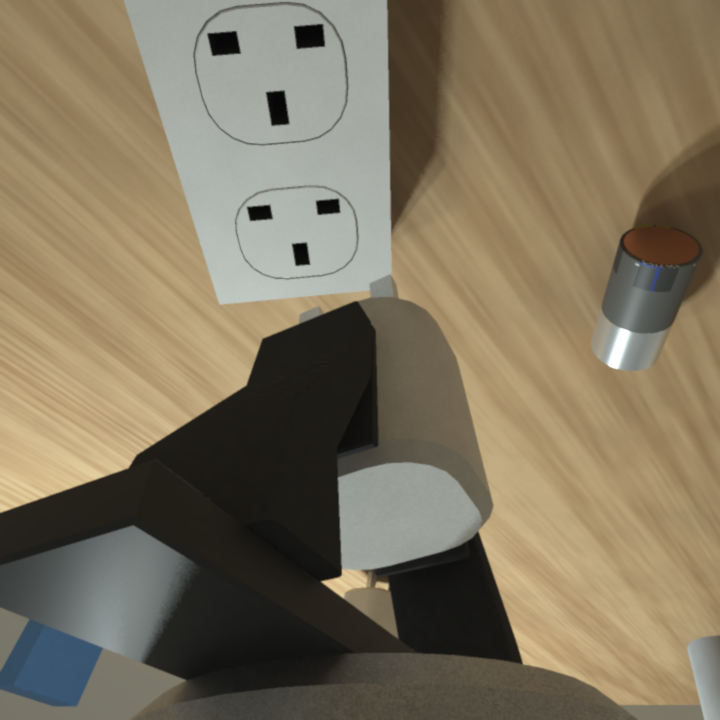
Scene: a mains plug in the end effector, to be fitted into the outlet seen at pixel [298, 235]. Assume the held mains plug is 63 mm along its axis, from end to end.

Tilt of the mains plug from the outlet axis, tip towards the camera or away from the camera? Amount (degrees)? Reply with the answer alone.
0°

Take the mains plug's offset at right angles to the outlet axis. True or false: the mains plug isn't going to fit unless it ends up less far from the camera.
True

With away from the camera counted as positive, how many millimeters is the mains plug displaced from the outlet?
3.8 mm
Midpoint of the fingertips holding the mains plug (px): (374, 407)
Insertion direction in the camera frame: [-0.09, -0.71, 0.70]
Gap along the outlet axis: 4.10 cm
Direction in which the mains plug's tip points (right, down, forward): [-0.05, -0.71, 0.70]

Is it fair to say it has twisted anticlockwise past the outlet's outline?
Yes

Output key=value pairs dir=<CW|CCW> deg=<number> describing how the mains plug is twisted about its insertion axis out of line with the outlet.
dir=CCW deg=24
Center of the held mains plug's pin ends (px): (362, 321)
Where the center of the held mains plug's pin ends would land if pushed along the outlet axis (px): (352, 242)
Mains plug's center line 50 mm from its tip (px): (374, 468)
